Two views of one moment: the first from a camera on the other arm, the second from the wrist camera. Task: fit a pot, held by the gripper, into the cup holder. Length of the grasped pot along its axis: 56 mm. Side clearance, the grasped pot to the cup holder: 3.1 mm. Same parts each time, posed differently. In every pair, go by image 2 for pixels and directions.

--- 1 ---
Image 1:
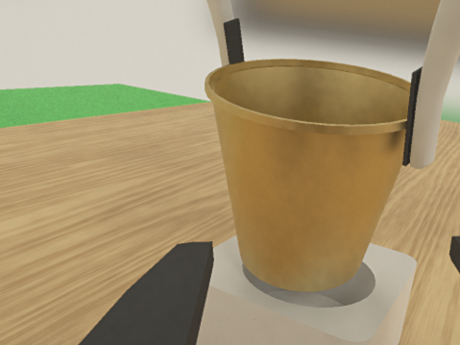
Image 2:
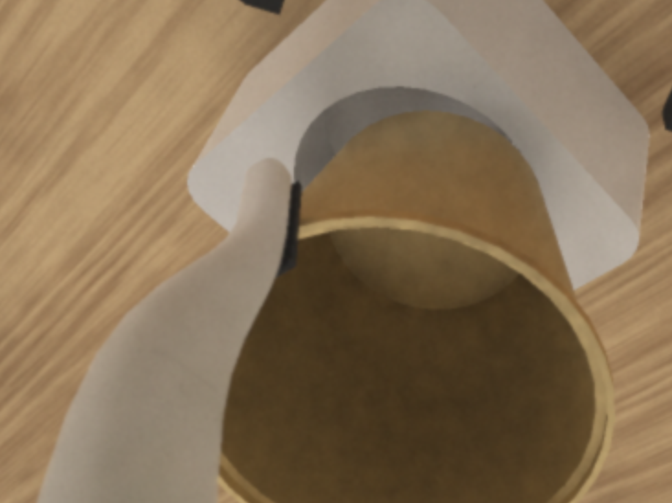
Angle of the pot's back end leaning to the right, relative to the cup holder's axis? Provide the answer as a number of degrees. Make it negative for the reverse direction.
3
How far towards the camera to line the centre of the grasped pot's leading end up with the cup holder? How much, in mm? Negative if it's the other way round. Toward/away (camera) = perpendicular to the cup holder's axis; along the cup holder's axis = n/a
-4.5
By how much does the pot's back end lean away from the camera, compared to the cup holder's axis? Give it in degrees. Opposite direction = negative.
-10
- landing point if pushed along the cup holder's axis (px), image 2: [441, 187]
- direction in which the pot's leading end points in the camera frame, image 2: [0.10, -0.63, 0.77]

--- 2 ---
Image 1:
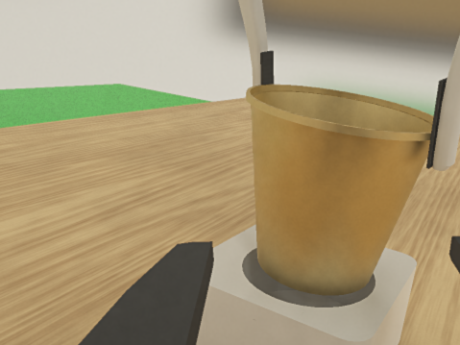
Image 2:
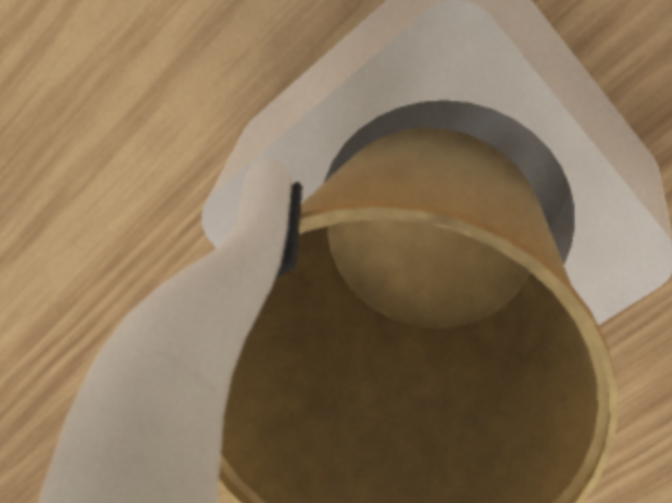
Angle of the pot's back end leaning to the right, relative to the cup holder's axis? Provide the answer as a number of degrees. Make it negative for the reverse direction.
-2
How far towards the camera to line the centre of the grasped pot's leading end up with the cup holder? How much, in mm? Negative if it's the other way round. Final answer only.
1.6
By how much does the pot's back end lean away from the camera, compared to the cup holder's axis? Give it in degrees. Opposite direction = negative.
-3
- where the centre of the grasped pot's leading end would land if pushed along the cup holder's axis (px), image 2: [433, 229]
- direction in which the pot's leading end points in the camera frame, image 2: [0.10, -0.57, 0.81]

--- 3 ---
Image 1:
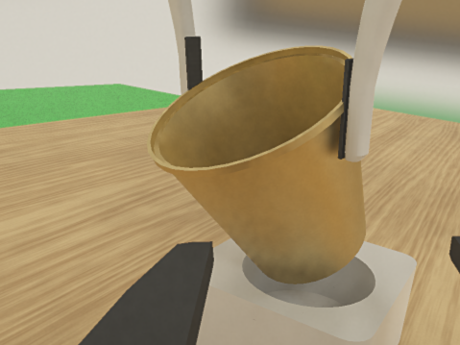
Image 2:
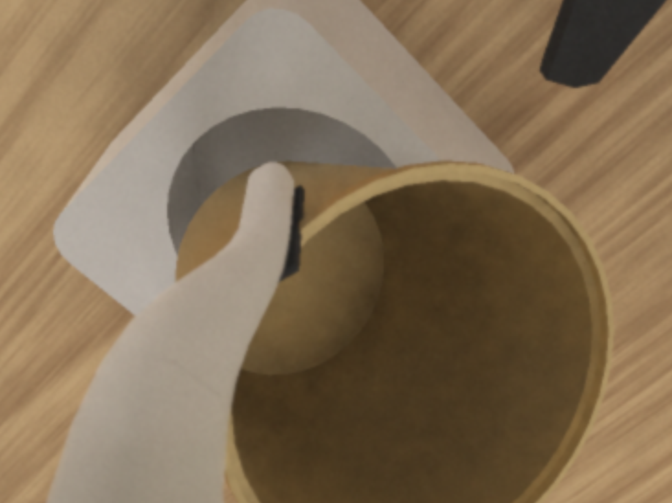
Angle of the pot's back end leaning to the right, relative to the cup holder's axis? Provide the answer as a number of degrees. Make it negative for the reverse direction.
25
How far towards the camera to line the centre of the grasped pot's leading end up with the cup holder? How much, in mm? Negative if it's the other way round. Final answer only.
3.2
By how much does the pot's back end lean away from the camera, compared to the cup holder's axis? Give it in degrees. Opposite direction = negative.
-21
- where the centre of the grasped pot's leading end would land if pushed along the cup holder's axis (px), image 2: [294, 245]
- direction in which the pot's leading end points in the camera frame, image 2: [-0.48, -0.38, 0.79]

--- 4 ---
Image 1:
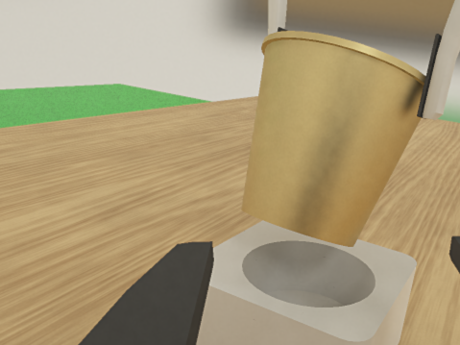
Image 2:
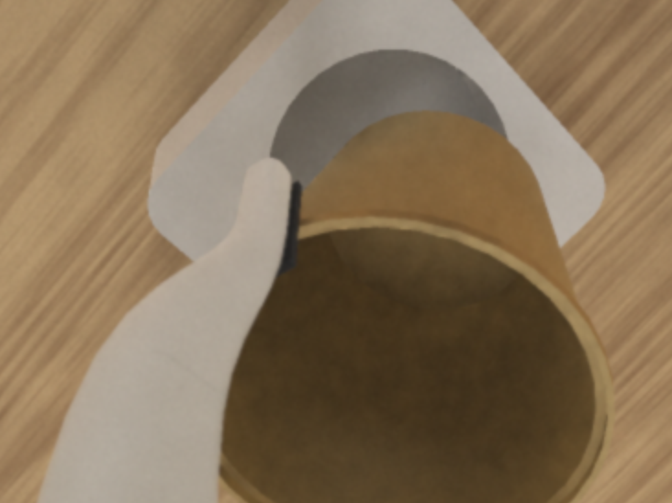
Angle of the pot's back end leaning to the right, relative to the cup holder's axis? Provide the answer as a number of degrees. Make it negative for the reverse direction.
-17
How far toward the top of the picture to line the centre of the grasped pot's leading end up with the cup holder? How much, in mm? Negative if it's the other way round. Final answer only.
3.8
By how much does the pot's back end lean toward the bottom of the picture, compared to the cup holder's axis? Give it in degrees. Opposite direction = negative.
13
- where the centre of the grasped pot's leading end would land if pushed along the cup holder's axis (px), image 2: [417, 196]
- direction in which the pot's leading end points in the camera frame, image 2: [0.10, -0.63, 0.77]
